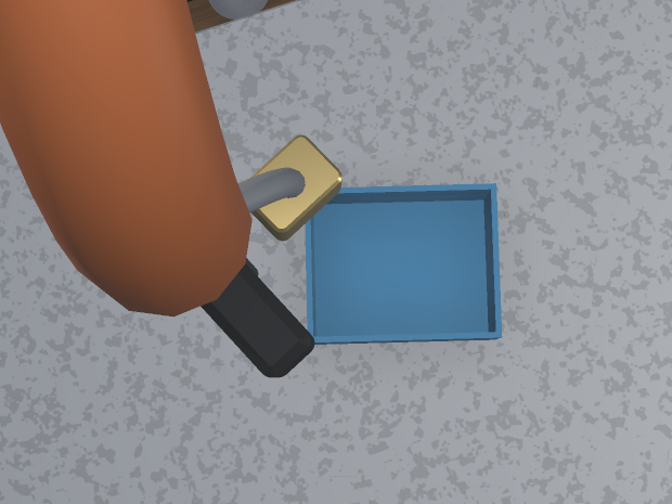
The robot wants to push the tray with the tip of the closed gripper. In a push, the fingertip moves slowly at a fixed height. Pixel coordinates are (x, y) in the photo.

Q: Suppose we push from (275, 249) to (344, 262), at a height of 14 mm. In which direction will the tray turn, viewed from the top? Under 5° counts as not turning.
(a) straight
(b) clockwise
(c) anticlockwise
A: a
